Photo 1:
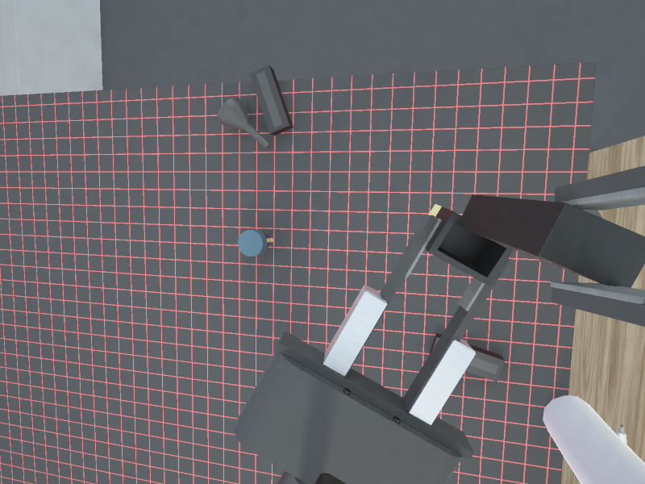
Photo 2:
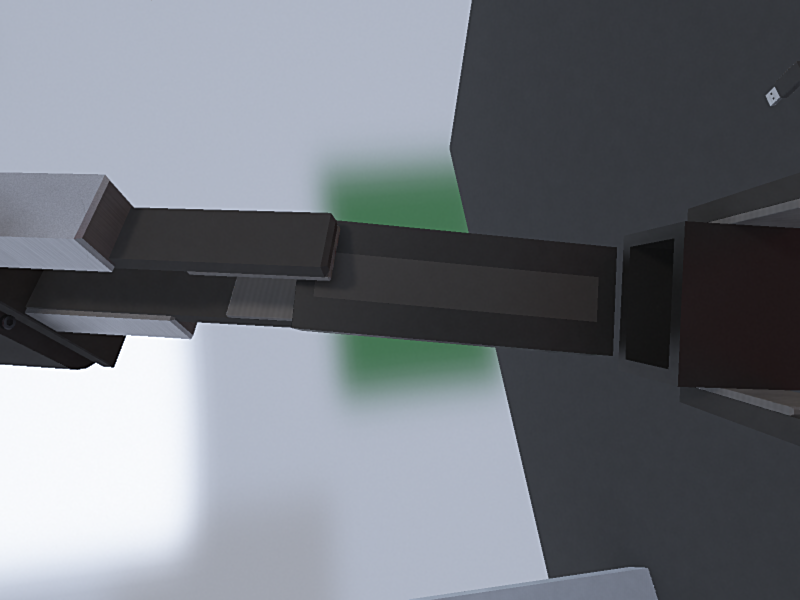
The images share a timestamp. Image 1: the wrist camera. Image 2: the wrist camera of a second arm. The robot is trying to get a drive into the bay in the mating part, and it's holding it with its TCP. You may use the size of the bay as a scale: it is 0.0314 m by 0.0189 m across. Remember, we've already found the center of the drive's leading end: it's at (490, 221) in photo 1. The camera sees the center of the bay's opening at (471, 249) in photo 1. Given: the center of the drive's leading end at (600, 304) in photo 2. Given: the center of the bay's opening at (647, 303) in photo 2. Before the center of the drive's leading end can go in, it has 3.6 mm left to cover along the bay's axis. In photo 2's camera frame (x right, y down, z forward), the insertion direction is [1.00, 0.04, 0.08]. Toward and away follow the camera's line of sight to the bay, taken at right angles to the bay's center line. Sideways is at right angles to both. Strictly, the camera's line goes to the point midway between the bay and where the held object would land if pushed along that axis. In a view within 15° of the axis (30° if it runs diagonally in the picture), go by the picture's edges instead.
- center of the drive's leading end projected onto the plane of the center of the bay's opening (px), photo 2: (612, 304)
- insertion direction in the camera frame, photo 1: [0.11, -0.16, 0.98]
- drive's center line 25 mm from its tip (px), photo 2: (516, 296)
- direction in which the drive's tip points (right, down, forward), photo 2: [1.00, 0.09, 0.04]
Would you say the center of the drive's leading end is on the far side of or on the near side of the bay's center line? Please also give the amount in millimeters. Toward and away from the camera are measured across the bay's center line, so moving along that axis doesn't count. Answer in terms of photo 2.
18 mm to the far side
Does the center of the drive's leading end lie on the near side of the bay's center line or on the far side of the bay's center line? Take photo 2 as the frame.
far side
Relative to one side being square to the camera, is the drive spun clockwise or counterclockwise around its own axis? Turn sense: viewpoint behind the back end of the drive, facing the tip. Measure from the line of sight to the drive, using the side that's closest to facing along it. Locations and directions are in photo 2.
counterclockwise
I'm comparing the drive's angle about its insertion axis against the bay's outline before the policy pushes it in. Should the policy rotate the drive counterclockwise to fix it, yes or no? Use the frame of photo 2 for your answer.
No.
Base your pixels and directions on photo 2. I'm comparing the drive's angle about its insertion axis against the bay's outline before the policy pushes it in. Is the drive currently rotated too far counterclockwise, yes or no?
Yes.
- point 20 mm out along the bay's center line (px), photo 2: (573, 300)
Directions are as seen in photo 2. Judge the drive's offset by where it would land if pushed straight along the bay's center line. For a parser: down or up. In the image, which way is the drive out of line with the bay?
down
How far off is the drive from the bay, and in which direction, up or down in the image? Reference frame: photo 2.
1 mm down
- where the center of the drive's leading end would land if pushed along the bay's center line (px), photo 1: (488, 220)
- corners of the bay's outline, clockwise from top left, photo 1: (455, 220), (506, 248), (487, 277), (437, 249)
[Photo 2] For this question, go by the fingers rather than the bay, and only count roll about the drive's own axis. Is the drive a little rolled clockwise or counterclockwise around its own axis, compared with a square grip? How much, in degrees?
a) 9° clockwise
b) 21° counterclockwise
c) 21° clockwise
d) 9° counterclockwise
c
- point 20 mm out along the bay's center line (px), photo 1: (482, 256)
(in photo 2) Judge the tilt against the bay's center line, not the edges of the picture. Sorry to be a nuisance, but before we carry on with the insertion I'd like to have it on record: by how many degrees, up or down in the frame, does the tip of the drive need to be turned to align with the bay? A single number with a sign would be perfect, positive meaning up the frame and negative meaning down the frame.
+3°
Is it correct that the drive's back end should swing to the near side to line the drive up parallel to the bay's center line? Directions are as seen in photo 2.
yes
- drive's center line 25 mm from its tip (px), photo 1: (511, 226)
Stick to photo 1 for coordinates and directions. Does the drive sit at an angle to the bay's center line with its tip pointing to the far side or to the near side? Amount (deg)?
3° to the near side
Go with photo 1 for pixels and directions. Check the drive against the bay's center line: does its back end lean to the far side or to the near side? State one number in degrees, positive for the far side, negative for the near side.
+3
